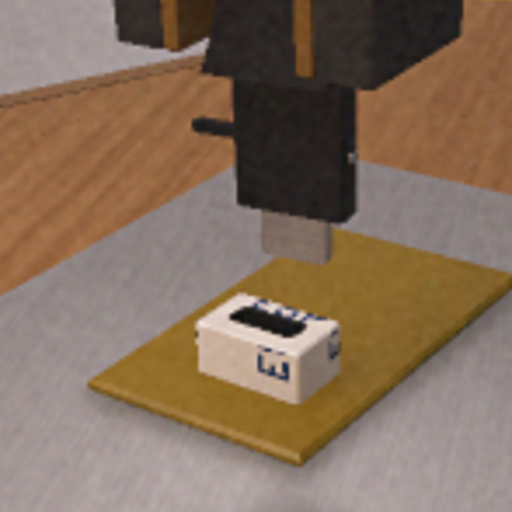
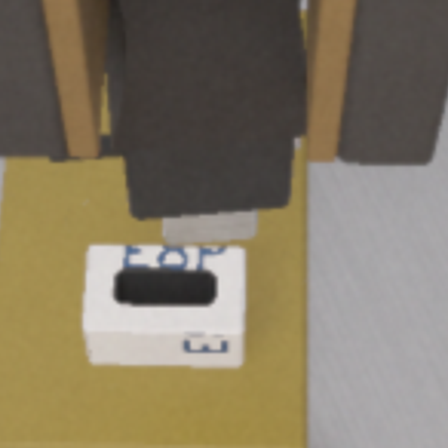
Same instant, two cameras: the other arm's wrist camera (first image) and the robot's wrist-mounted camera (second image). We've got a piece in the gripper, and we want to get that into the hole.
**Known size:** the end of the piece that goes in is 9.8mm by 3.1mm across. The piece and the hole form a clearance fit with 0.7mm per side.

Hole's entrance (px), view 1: (267, 321)
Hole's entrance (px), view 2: (165, 287)

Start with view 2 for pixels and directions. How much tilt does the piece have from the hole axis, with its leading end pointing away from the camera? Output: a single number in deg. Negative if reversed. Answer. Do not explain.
2
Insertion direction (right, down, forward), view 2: [0.00, 0.43, 0.90]
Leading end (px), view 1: (297, 254)
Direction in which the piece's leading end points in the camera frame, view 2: [0.00, 0.40, 0.92]

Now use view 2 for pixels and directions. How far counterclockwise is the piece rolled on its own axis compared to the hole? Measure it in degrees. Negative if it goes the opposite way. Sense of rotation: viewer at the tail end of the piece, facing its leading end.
7

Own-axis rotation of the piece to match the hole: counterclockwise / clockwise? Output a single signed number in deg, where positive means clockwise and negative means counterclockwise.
7
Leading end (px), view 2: (209, 229)
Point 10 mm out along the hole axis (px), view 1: (266, 259)
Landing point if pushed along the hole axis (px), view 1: (297, 330)
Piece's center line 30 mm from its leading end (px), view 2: (206, 50)
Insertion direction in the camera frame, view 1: [0.05, 0.85, 0.53]
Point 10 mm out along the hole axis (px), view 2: (161, 239)
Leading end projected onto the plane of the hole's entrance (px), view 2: (210, 287)
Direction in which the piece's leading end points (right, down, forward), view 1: [0.07, 0.83, 0.55]
